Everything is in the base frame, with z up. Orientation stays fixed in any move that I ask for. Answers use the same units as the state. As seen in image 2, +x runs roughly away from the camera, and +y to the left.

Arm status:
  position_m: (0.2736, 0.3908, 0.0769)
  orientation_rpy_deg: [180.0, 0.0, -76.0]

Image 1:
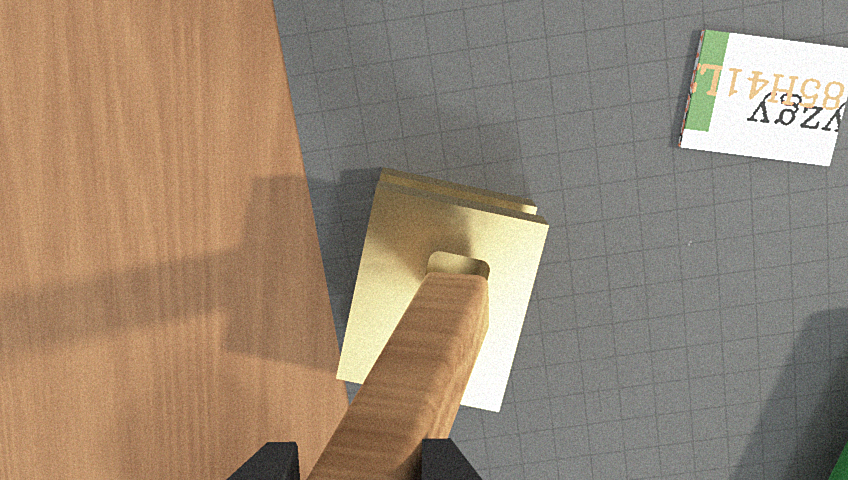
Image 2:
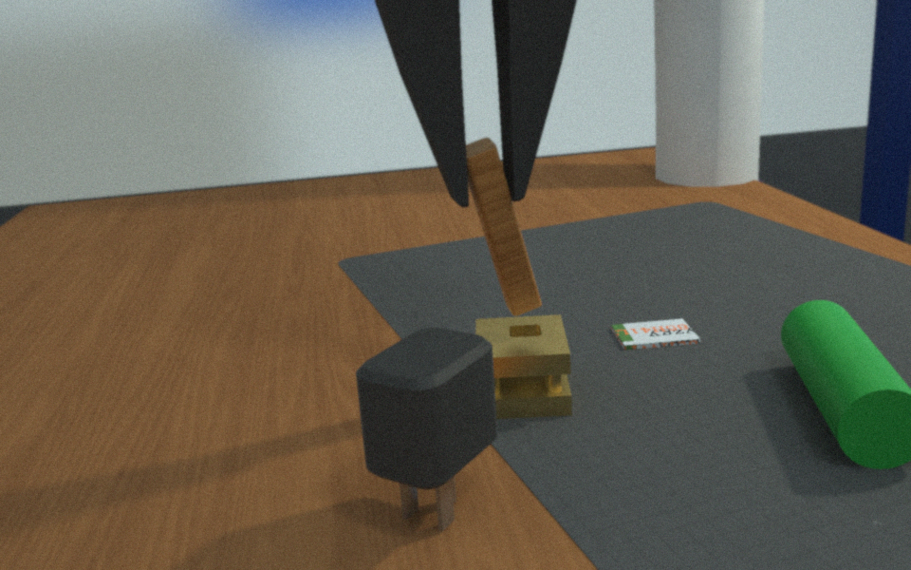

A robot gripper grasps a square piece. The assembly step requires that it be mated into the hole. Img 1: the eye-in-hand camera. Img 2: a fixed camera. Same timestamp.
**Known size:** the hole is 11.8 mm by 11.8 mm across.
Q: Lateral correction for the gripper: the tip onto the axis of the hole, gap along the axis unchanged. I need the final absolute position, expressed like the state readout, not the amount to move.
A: (0.2736, 0.3908, 0.0769)
